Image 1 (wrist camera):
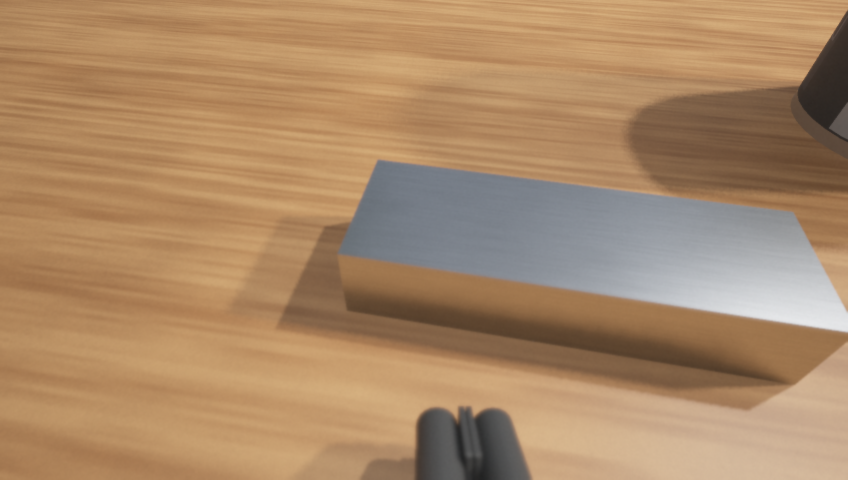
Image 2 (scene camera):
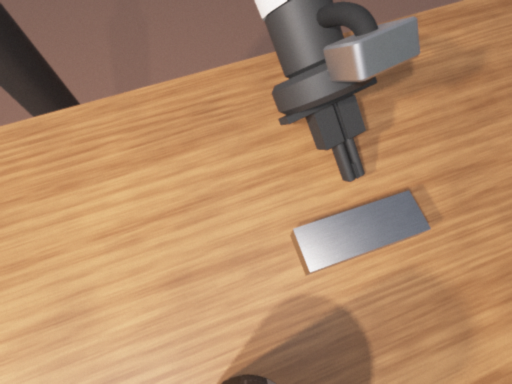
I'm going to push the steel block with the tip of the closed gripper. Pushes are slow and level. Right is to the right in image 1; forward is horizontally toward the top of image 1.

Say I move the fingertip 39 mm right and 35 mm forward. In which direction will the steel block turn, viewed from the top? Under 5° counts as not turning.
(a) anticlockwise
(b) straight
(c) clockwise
a

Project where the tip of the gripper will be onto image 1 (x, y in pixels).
(620, 291)
